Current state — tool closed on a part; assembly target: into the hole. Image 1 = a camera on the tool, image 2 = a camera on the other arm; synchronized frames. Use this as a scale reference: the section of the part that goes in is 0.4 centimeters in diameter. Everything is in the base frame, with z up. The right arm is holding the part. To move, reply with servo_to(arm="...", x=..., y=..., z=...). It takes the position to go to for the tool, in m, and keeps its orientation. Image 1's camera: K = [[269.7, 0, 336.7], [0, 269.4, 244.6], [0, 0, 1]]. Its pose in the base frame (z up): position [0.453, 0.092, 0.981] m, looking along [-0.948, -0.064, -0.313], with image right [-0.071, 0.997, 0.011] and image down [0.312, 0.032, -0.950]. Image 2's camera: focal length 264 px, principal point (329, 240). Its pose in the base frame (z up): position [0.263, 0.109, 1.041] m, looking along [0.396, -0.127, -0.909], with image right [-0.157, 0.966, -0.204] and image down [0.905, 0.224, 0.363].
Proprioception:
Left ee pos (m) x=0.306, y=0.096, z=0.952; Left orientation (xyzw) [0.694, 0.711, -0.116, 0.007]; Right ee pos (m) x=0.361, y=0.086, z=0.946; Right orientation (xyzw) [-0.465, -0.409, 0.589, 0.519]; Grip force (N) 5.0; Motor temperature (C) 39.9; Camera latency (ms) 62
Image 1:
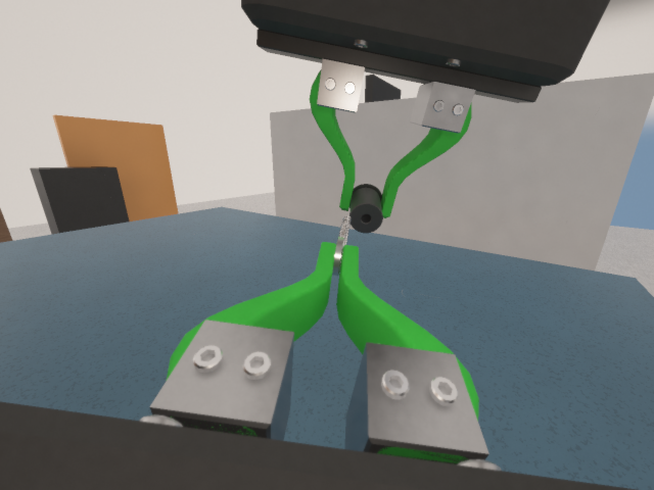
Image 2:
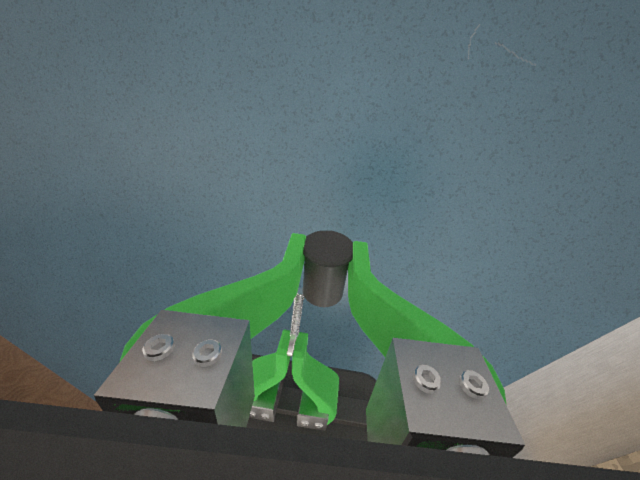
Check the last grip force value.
5.0 N
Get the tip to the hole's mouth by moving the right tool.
servo_to(arm="right", x=0.359, y=0.095, z=0.946)
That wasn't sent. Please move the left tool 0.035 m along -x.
servo_to(arm="left", x=0.271, y=0.096, z=0.952)
